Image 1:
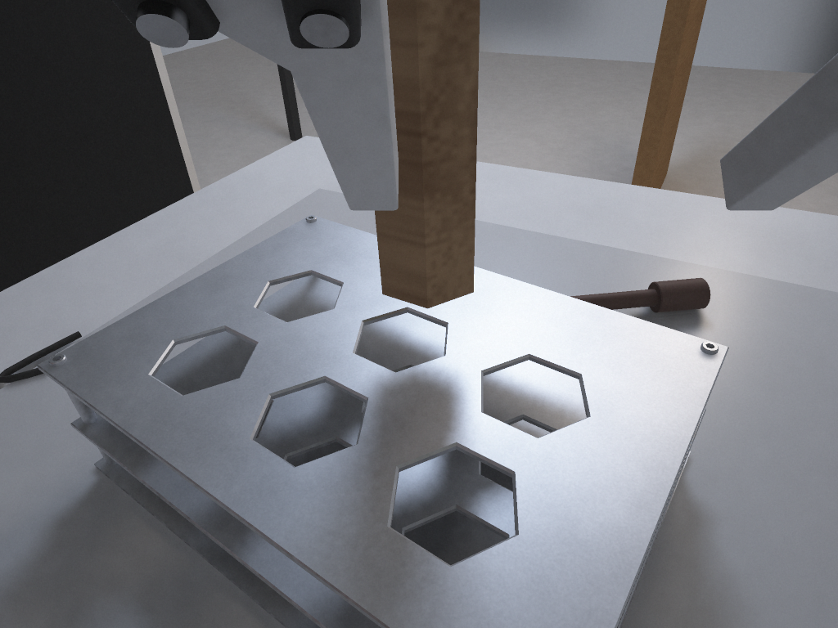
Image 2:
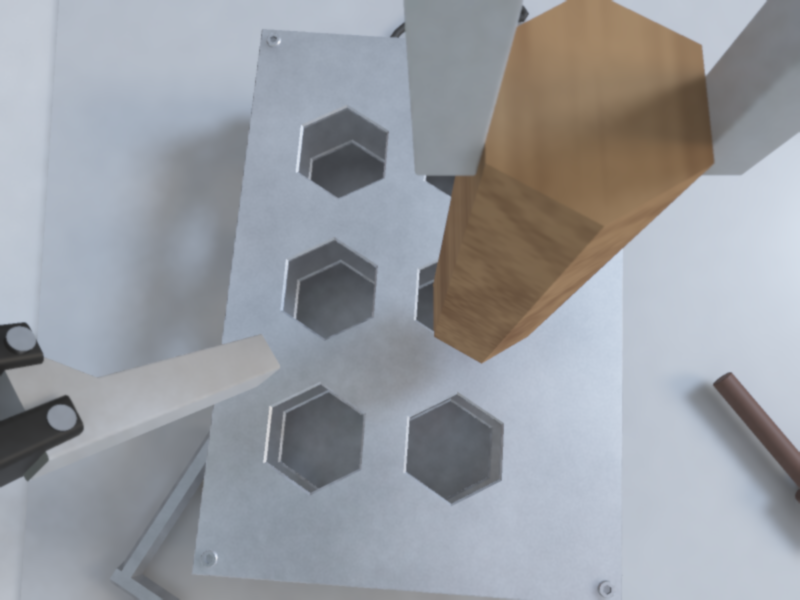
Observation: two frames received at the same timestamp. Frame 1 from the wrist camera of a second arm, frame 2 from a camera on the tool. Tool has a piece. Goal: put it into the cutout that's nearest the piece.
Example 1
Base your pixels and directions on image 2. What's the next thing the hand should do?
Twist the piece 4 degrees clockwise, as seen from its back end. Shift the piece 3.1 mm left and 10.4 mm up in the image. Then push it straight in.
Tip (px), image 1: x=428, y=279
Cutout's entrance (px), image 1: x=401, y=337
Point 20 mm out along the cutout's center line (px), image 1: x=398, y=292
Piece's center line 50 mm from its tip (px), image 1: x=422, y=132
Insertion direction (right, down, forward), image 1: [0.04, 0.81, 0.58]
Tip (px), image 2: x=480, y=310
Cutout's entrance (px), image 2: x=462, y=297
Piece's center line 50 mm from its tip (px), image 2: x=502, y=269
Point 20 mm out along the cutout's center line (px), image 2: x=467, y=284
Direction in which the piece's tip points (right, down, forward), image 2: [0.00, 0.22, 0.98]
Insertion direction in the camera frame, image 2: [0.00, 0.22, 0.98]
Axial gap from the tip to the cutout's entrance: 27.1 mm
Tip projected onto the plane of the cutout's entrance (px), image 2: x=471, y=325
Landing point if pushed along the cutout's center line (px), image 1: x=430, y=341

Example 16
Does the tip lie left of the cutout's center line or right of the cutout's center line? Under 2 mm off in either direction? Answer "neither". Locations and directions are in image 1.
Right

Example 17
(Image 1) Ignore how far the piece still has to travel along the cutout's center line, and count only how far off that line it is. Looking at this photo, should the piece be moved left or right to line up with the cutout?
It should be moved left.
